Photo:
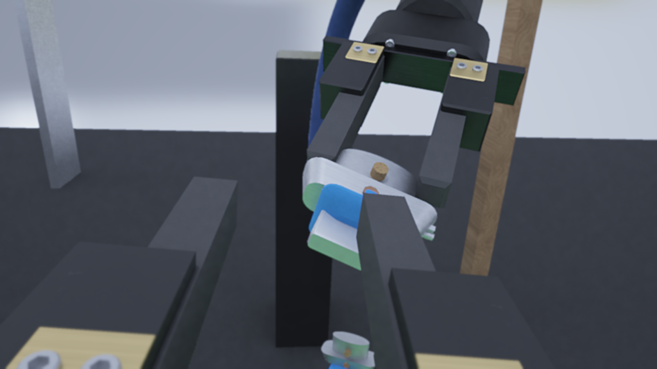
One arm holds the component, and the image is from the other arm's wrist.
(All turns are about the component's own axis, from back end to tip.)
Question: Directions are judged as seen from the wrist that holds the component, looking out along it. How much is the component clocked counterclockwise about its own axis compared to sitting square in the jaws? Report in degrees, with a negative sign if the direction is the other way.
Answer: 14

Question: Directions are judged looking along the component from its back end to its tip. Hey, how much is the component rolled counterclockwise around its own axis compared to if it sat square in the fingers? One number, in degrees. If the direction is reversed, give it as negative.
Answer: 14

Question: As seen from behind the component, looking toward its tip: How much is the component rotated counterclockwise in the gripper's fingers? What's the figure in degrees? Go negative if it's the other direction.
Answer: 14

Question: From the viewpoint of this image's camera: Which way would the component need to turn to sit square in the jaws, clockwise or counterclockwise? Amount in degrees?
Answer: 14 degrees counterclockwise
